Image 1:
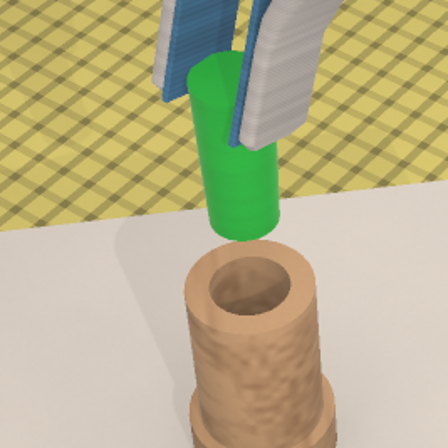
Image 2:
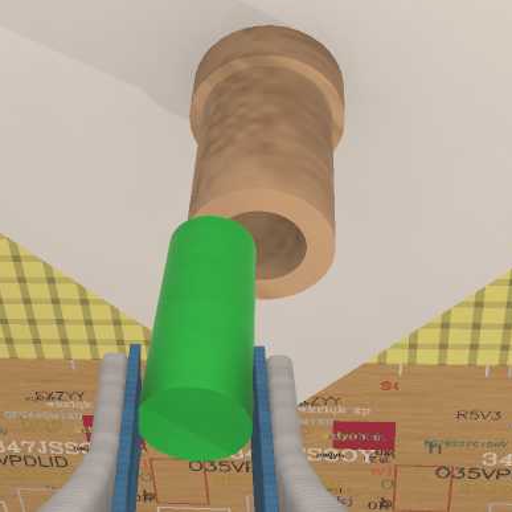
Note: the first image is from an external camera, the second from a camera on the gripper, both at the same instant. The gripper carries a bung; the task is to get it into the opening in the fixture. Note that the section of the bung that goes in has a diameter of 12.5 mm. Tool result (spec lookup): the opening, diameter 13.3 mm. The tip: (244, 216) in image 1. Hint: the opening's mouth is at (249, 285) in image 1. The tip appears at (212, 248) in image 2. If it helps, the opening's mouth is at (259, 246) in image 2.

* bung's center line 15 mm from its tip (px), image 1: (237, 148)
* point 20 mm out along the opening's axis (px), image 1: (240, 196)
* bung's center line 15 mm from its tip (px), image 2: (203, 331)
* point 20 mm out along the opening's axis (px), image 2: (253, 352)
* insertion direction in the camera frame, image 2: [0.10, -0.62, 0.78]
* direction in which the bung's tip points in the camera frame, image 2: [0.10, -0.62, 0.78]
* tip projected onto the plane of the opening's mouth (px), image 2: (216, 212)
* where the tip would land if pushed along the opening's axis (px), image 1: (247, 248)

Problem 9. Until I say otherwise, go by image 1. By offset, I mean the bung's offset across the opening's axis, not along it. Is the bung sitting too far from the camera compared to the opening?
Yes
